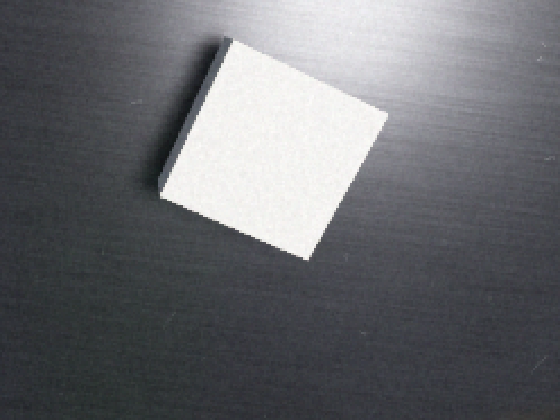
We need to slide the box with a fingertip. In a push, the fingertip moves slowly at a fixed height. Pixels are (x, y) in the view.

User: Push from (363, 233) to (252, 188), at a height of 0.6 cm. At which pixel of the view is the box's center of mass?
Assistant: (266, 149)

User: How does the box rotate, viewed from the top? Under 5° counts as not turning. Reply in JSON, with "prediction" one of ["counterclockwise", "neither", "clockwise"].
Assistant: {"prediction": "clockwise"}
